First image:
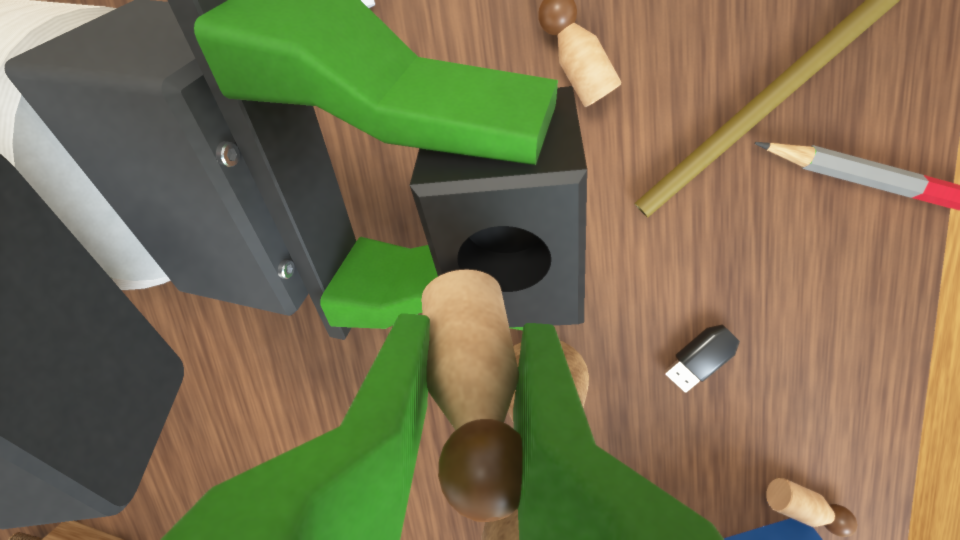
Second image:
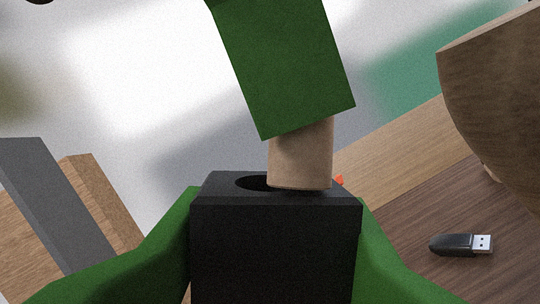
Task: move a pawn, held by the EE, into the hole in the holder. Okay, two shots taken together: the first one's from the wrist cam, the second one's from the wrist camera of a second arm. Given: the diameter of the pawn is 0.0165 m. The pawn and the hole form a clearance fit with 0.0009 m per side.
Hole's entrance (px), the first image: (504, 261)
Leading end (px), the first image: (461, 295)
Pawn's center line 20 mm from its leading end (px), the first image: (473, 380)
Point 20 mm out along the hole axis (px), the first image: (501, 347)
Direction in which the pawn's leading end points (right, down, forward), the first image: [-0.14, -0.72, 0.68]
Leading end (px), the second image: (298, 186)
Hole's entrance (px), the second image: (266, 182)
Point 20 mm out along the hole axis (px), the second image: (268, 112)
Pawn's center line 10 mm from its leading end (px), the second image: (300, 147)
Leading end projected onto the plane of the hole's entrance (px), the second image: (298, 192)
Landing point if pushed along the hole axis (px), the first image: (462, 289)
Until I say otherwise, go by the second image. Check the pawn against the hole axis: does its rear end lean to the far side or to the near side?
Far side
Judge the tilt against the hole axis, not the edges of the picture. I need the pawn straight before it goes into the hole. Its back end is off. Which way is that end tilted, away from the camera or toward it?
Away from the camera.
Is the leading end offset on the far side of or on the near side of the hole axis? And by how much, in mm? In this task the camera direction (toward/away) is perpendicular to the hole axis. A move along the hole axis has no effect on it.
9 mm to the near side
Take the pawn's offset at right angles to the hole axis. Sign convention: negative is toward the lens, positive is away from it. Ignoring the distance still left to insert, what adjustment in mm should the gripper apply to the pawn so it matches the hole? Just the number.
9
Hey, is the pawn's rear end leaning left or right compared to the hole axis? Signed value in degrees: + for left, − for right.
0
